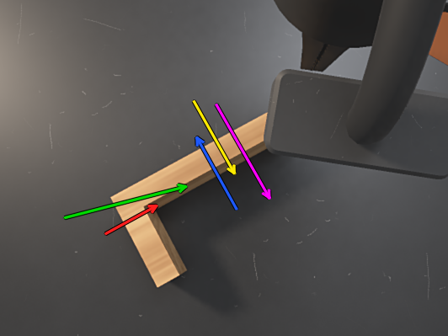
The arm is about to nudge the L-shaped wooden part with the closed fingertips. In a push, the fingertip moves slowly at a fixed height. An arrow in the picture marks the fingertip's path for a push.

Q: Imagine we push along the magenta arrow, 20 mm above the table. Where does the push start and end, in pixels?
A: From (216, 104) to (269, 197)

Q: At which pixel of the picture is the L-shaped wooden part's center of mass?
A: (200, 181)

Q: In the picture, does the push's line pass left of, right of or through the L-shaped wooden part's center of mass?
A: Right of it

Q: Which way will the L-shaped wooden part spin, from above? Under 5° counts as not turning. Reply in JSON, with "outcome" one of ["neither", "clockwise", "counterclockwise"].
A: {"outcome": "clockwise"}
